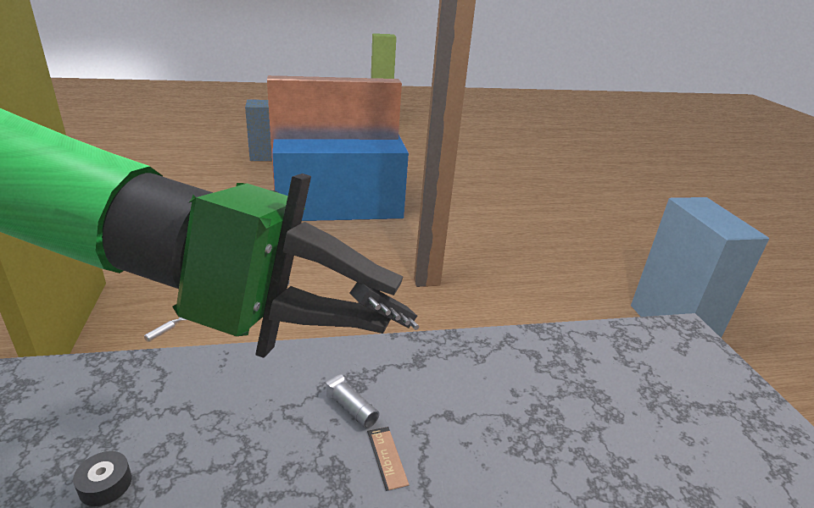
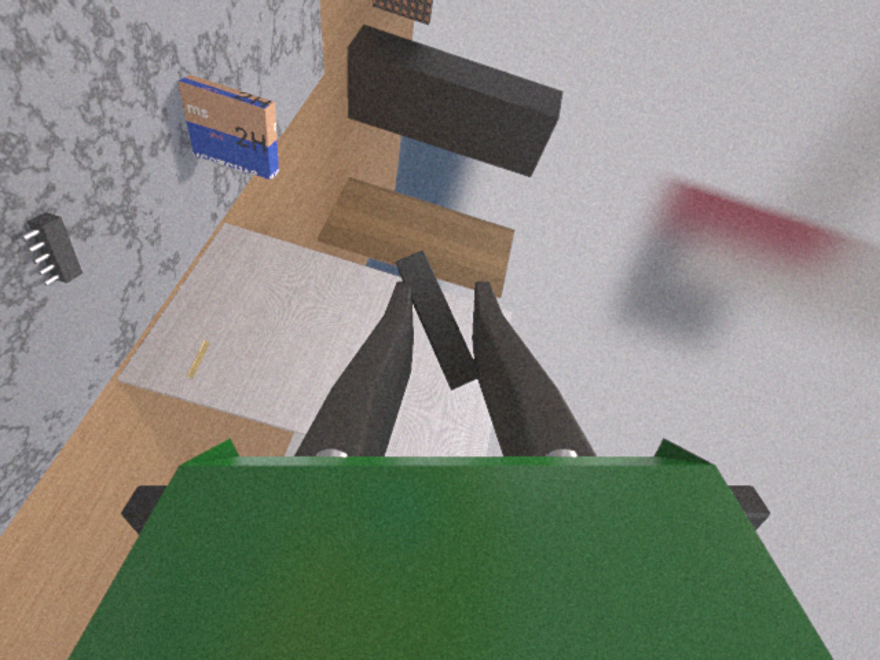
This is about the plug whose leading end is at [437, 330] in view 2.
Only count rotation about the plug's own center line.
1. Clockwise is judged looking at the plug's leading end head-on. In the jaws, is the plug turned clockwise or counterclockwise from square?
clockwise
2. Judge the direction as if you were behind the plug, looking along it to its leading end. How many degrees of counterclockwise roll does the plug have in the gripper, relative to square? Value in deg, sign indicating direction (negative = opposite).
24
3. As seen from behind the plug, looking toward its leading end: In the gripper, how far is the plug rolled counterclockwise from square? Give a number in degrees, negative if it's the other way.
24
